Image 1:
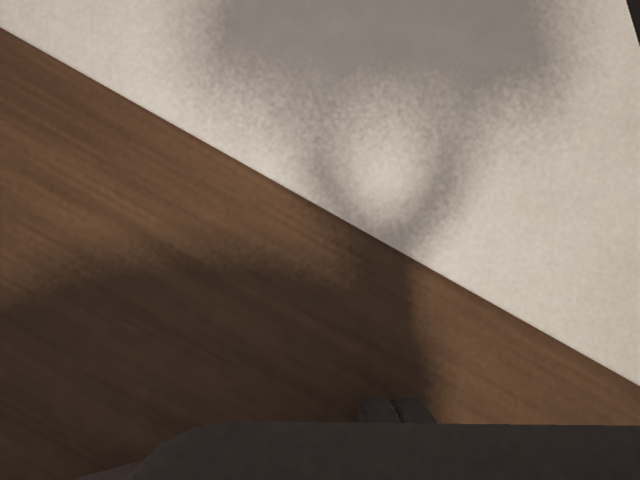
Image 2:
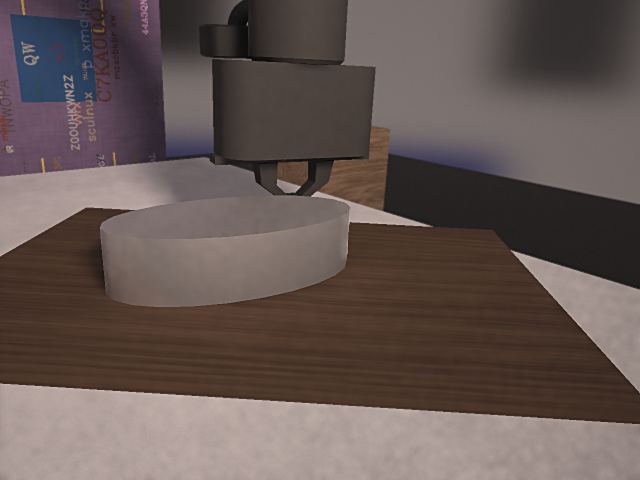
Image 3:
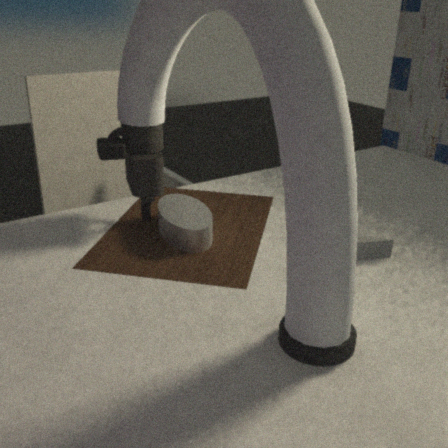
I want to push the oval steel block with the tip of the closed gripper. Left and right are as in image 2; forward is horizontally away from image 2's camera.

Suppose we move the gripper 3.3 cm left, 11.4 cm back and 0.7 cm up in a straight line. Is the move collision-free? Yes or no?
No
